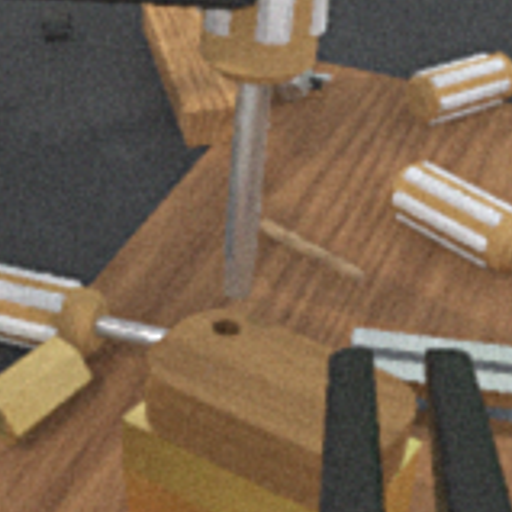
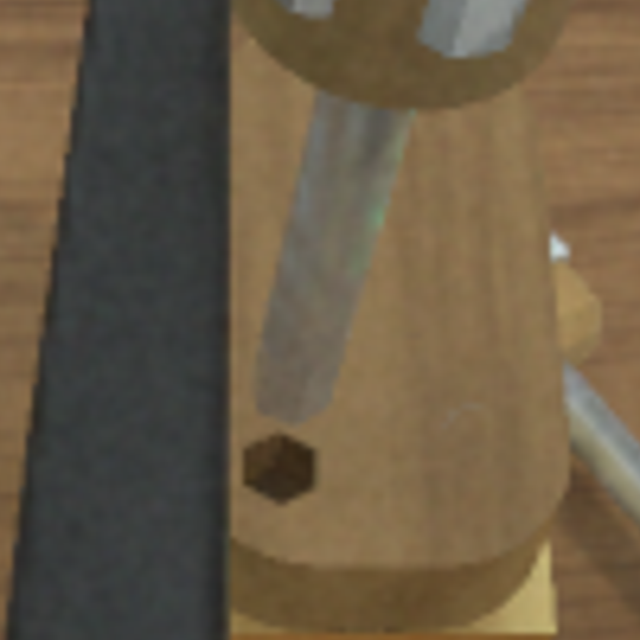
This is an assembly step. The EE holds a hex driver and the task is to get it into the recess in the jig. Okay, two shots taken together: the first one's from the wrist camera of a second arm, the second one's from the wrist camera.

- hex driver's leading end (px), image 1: (236, 292)
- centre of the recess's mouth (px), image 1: (226, 328)
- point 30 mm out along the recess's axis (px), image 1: (237, 211)
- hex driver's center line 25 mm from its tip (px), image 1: (244, 194)
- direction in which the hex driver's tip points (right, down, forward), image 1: [-0.11, 0.85, 0.52]
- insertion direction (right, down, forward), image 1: [-0.13, 0.87, 0.47]
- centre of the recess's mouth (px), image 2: (280, 467)
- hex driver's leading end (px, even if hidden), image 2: (289, 393)
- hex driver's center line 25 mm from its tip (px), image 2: (331, 234)
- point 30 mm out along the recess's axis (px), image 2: (306, 294)
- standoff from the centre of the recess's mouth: 10 mm
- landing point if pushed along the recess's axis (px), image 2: (280, 448)
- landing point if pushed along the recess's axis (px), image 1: (233, 331)

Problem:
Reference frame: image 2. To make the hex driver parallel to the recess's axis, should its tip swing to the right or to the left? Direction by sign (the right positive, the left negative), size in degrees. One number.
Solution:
3

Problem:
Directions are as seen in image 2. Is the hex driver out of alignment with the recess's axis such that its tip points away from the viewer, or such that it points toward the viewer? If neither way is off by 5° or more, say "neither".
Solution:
neither

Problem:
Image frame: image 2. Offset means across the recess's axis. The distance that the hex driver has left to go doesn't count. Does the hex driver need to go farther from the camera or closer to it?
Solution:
Closer to the camera, by 2 mm.

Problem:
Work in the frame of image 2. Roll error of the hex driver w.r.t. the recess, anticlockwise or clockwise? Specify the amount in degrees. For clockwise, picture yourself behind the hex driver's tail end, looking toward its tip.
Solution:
anticlockwise, 6°

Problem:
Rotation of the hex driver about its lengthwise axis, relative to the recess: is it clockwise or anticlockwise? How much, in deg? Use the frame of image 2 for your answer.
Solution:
anticlockwise, 6°
